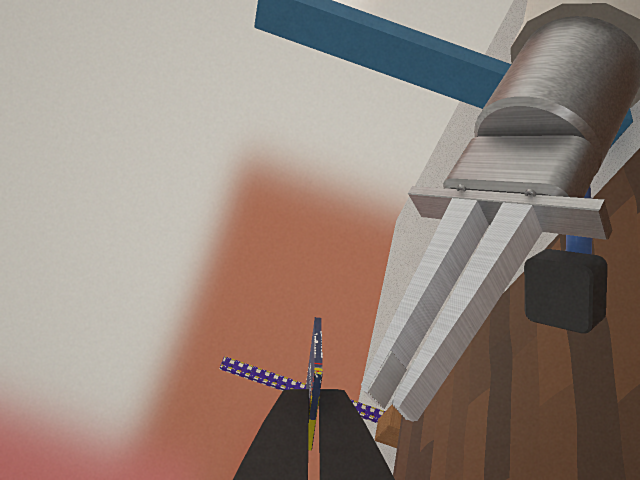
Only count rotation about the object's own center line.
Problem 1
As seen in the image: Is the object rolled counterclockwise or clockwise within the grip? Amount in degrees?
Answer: Clockwise, 7 deg

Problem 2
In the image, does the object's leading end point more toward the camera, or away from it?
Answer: Away
